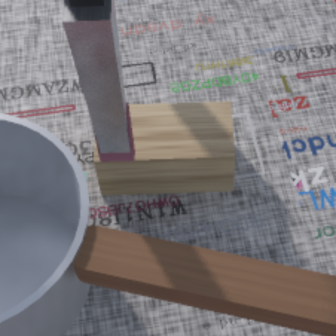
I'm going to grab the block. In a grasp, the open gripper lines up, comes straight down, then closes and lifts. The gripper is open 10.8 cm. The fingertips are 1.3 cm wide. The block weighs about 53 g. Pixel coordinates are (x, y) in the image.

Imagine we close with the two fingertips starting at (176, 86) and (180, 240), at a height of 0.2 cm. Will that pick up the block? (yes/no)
yes
